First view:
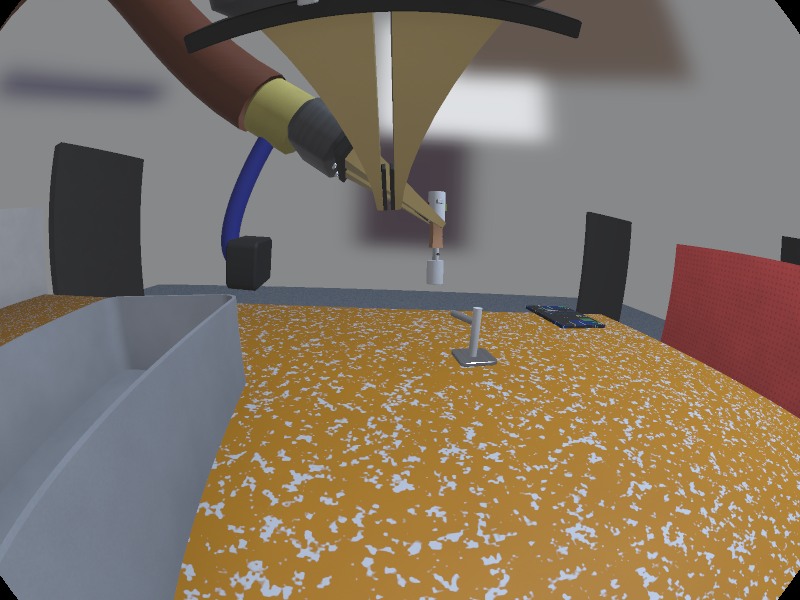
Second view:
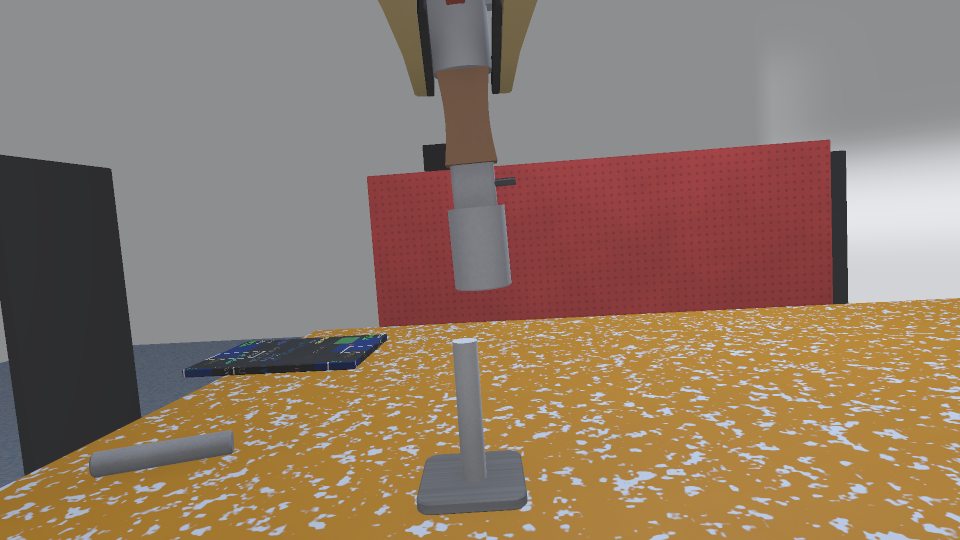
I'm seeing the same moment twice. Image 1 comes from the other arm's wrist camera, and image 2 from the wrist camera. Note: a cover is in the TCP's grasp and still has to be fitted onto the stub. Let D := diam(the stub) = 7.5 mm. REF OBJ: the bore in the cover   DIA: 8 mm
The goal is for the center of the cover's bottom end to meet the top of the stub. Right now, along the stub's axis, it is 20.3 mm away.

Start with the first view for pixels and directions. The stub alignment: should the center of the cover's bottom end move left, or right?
Right

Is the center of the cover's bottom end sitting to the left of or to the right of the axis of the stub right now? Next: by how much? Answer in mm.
36 mm left

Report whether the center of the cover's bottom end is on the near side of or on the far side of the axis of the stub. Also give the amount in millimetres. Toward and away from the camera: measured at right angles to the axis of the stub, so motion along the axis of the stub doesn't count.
21 mm to the near side

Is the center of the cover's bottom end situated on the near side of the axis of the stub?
Yes

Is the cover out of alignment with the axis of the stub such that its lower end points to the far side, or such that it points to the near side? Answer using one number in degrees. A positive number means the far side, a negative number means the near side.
-1
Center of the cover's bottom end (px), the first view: [434, 283]
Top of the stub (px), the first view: [477, 307]
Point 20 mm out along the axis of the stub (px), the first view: [480, 284]
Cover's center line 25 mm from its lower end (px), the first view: [435, 250]
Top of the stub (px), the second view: [464, 340]
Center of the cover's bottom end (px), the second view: [483, 286]
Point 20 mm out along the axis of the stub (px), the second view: [459, 273]
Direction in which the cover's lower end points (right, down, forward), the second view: [0.10, 0.99, 0.10]
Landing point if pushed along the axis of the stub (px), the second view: [489, 375]
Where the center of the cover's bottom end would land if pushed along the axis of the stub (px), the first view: [432, 309]

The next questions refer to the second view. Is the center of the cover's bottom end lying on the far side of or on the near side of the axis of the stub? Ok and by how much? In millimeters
41 mm to the near side

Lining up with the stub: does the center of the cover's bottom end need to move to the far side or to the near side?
Far side

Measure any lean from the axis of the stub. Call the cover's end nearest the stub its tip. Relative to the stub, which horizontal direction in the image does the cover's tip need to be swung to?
Left

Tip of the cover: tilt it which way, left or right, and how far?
2° to the left
